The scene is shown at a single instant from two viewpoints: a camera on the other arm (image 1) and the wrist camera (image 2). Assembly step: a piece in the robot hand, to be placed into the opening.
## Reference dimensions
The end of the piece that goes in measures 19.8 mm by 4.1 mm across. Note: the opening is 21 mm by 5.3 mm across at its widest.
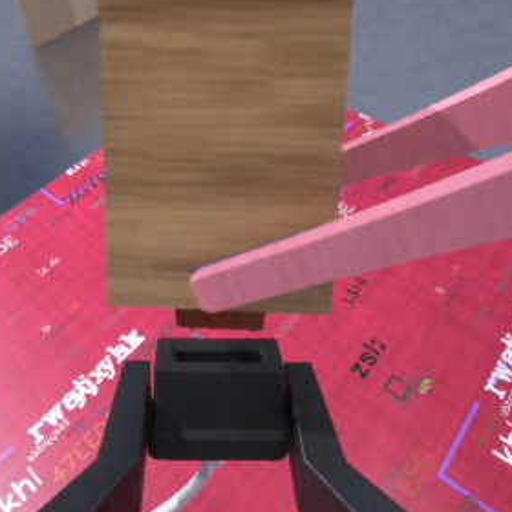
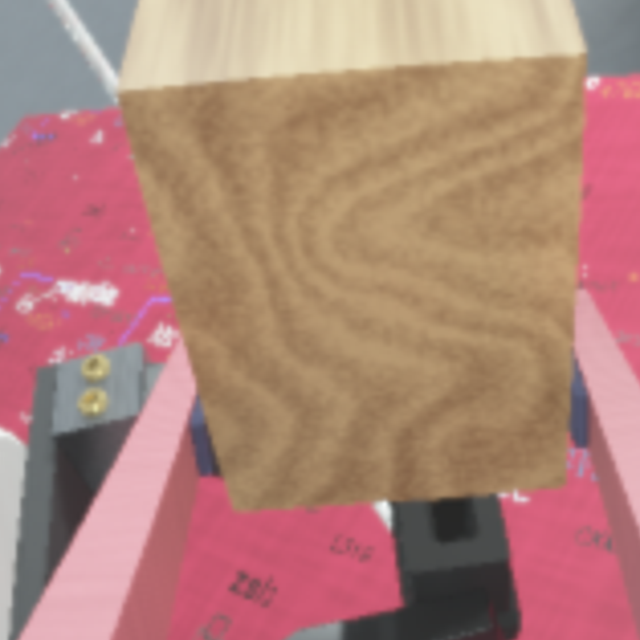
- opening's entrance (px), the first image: [218, 354]
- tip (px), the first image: [219, 324]
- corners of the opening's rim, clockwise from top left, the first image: [175, 347], [260, 348], [262, 360], [174, 359]
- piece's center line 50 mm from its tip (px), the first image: [224, 104]
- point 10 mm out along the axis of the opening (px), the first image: [219, 316]
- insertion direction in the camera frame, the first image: [-0.01, 0.98, 0.22]
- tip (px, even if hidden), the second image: [399, 437]
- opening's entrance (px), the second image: [445, 479]
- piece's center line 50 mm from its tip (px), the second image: [368, 152]
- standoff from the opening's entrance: 11.1 mm
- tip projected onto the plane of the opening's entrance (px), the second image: [405, 484]
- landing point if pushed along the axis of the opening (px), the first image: [218, 368]
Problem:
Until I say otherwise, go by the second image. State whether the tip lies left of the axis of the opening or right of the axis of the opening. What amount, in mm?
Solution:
left, 5.9 mm
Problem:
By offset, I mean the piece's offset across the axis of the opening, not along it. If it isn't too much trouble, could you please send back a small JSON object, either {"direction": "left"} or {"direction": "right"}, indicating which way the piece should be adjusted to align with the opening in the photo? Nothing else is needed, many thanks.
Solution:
{"direction": "right"}
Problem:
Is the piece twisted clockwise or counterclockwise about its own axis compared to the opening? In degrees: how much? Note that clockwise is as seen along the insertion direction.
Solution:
clockwise, 4 degrees
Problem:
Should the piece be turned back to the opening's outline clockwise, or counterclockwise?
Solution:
counterclockwise
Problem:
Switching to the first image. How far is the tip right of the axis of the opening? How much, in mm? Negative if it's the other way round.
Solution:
0.1
